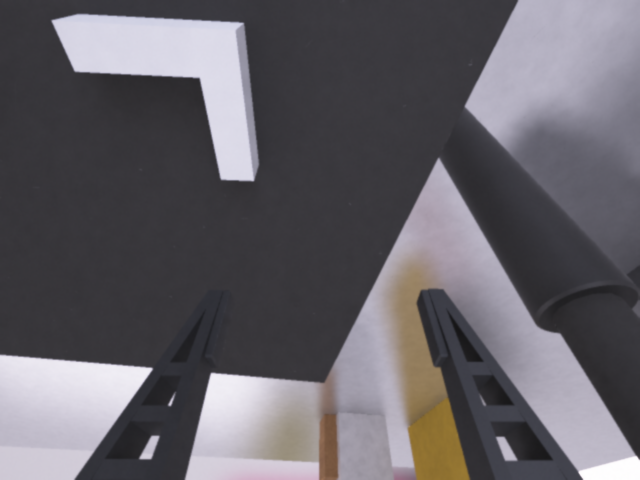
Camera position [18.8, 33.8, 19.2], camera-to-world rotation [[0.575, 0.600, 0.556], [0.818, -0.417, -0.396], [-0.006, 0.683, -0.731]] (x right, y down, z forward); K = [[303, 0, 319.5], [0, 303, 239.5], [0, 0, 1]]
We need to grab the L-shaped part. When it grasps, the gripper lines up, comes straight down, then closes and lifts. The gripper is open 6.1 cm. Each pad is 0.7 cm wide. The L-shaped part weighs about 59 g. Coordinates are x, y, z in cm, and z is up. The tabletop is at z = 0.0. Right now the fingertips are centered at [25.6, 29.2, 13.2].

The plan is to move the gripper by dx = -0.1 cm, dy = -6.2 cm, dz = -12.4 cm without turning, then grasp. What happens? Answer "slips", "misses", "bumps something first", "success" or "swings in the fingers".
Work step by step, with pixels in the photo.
Open fingertips: [207, 183] and [293, 182]
Their height above the table: 0.8 cm
Way in: clear.
Between the pads: nothing. They close 0.7 cm to the side of it.
Answer: misses

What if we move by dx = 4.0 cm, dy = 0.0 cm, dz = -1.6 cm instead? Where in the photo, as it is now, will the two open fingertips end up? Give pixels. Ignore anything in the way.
[307, 311] and [445, 310]

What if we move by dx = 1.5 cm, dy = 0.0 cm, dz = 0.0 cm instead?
[263, 317] and [434, 316]

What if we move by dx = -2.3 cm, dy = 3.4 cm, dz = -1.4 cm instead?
[269, 171] and [491, 169]

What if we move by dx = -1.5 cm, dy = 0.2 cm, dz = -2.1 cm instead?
[217, 224] and [391, 222]

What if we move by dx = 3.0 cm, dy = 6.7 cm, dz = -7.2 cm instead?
[411, 154] and [542, 153]

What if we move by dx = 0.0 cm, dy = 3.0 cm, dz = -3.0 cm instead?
[309, 200] and [478, 199]

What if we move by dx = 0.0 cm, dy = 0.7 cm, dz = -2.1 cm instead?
[257, 244] and [422, 243]

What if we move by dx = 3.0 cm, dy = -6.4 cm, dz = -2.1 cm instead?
[196, 333] and [313, 333]
